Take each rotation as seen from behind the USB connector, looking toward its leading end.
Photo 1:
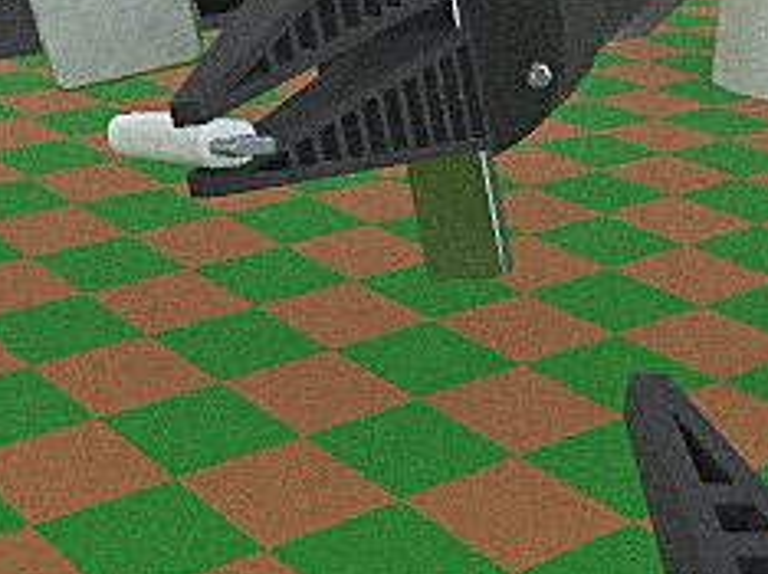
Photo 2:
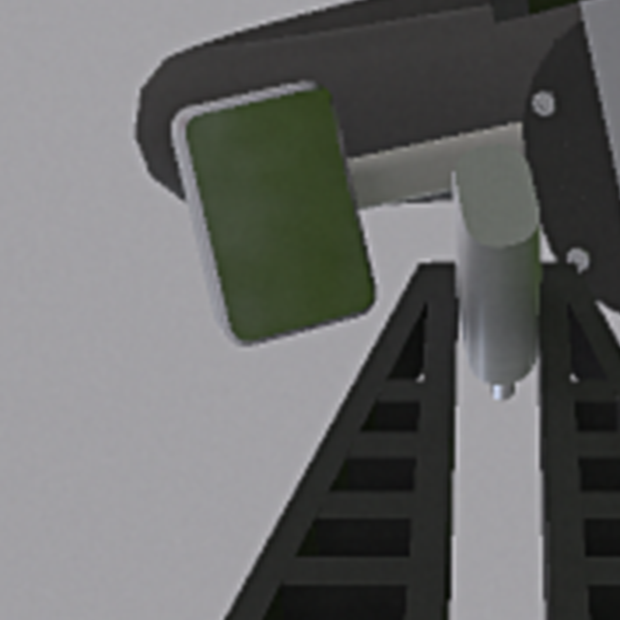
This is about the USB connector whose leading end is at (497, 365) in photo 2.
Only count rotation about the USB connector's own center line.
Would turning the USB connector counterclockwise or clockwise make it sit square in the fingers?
clockwise
